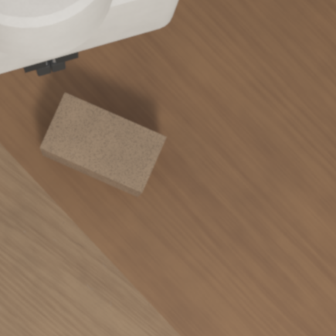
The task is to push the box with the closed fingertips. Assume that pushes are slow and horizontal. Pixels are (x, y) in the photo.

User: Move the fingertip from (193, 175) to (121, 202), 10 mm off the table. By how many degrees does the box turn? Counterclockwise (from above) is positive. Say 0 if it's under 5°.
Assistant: -32
